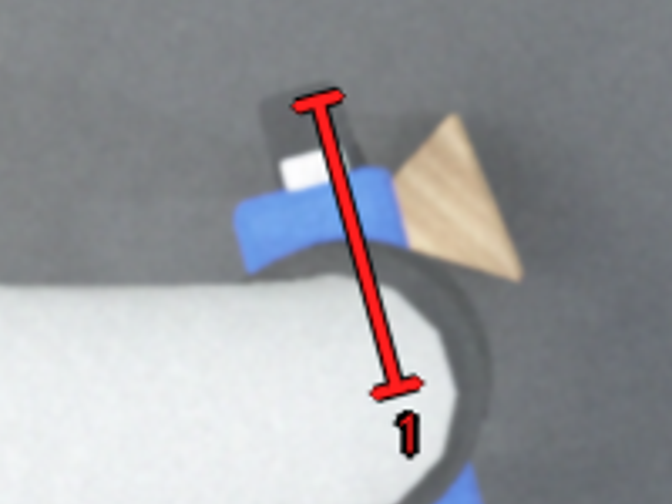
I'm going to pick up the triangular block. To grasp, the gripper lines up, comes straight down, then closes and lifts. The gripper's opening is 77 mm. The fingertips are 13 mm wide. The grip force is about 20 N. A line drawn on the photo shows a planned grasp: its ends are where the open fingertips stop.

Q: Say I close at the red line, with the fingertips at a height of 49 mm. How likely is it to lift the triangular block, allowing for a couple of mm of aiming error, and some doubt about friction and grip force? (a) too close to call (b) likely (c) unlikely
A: c
